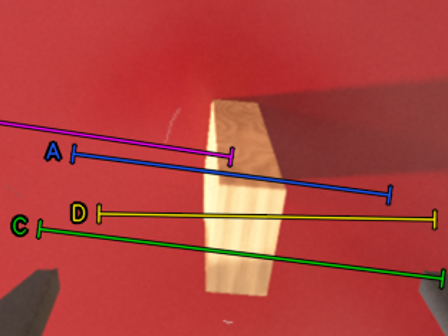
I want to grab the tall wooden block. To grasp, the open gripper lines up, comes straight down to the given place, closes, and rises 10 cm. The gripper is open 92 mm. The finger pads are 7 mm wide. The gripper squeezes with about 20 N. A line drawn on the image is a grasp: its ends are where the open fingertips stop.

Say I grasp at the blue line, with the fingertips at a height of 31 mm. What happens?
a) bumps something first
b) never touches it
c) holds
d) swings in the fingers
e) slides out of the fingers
c
